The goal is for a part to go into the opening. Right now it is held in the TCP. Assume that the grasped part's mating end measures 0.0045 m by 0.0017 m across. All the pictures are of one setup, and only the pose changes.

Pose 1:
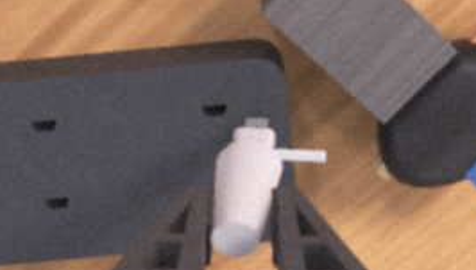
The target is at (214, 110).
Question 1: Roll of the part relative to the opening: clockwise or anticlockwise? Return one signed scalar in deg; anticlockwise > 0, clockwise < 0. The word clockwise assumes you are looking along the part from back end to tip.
-7
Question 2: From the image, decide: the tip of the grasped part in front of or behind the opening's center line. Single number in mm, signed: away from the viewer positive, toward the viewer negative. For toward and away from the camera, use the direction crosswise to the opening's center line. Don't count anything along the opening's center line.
1.5
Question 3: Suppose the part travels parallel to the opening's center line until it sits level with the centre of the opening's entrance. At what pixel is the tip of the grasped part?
(257, 119)

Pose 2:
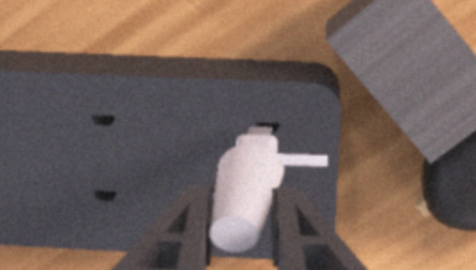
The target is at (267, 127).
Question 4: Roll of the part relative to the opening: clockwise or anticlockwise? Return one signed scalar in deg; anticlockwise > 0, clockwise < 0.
1
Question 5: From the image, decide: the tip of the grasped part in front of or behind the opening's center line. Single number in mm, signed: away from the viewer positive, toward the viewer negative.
-0.8
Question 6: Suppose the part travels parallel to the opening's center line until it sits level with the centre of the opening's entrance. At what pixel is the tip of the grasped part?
(262, 122)

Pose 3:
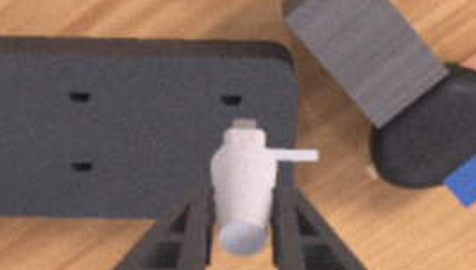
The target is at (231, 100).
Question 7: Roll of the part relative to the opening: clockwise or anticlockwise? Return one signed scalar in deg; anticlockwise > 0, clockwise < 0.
0
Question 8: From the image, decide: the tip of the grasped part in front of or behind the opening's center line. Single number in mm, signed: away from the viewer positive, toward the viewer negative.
-2.7
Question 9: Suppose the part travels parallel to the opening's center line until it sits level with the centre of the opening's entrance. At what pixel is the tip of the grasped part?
(245, 89)

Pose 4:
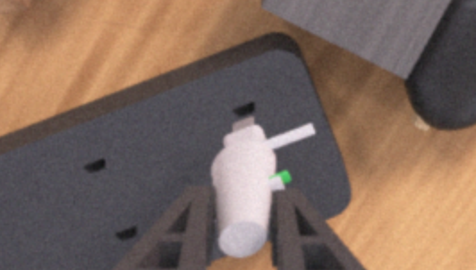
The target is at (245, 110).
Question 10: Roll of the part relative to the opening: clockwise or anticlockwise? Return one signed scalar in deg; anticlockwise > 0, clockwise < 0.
0
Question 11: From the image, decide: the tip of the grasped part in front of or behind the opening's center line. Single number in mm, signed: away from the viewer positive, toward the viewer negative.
-0.1
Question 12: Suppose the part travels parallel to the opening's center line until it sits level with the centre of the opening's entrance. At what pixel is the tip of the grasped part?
(245, 109)

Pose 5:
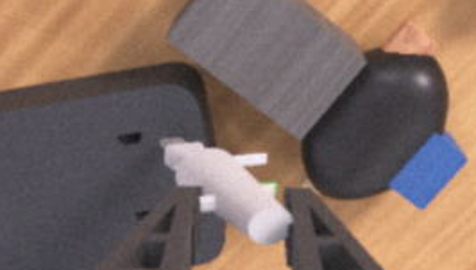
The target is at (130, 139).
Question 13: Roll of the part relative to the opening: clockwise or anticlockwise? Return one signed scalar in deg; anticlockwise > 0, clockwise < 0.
-11
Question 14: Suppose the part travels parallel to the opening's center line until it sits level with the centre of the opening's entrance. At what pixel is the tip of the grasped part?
(168, 140)

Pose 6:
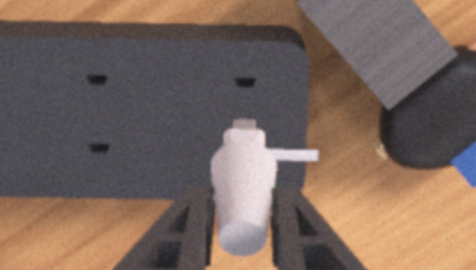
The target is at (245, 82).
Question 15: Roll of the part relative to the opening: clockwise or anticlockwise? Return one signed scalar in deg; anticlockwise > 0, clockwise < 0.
0
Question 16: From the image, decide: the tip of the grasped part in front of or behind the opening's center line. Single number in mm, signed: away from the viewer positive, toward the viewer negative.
0.0
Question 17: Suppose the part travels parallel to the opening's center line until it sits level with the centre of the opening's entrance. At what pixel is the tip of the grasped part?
(245, 82)

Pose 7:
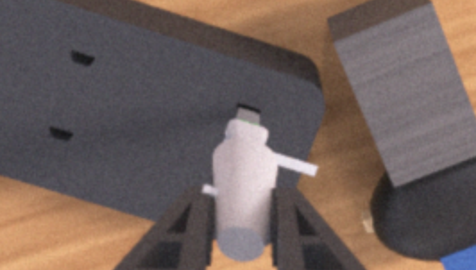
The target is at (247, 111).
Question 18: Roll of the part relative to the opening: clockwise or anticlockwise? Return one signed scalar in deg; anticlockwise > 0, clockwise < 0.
0
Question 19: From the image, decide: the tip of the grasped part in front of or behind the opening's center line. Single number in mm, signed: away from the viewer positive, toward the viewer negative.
0.0
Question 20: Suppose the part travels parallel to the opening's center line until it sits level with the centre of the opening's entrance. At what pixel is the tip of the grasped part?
(247, 111)

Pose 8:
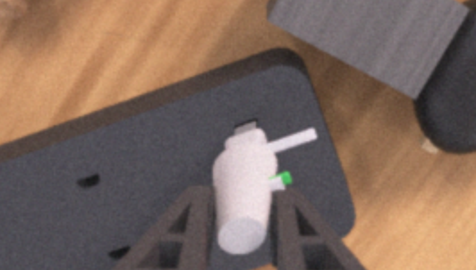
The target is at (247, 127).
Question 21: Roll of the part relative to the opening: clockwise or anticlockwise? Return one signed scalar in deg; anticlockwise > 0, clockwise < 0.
0
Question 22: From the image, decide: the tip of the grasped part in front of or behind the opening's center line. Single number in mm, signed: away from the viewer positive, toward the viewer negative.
-0.1
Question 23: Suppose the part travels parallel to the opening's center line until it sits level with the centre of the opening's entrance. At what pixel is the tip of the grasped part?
(246, 126)
